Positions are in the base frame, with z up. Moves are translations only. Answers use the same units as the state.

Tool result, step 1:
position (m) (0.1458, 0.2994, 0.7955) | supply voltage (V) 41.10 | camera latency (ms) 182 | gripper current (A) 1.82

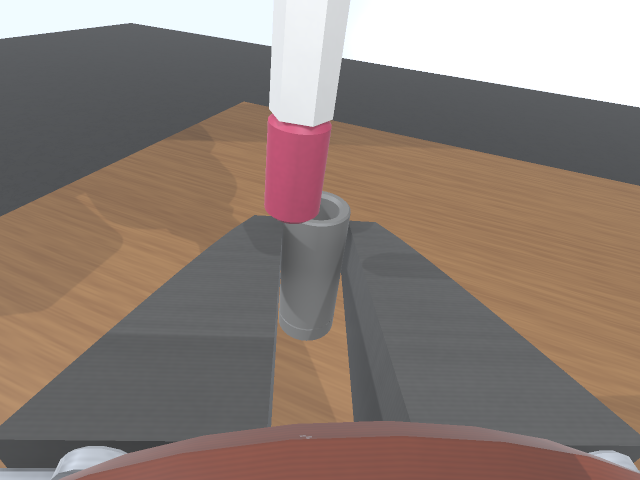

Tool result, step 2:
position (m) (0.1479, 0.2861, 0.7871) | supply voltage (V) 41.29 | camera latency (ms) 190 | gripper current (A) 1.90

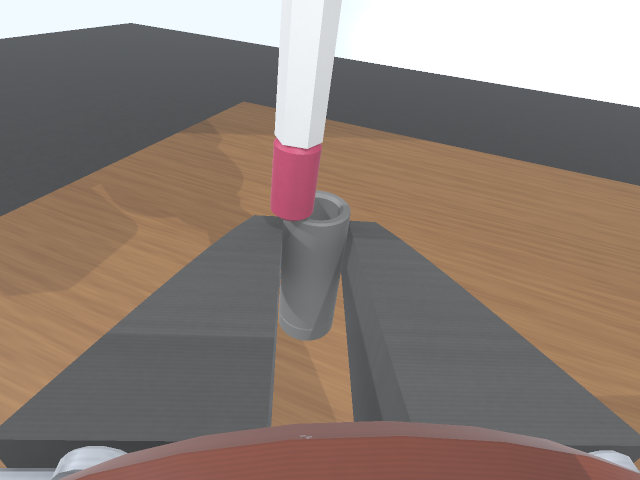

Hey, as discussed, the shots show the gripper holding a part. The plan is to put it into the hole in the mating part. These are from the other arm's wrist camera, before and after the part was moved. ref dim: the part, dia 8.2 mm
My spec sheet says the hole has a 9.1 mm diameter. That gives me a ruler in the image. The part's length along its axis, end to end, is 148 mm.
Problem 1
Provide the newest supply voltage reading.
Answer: 41.29 V
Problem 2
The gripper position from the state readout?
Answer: (0.1479, 0.2861, 0.7871)
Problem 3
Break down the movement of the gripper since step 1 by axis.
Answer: (0.0021, -0.0133, -0.0084)
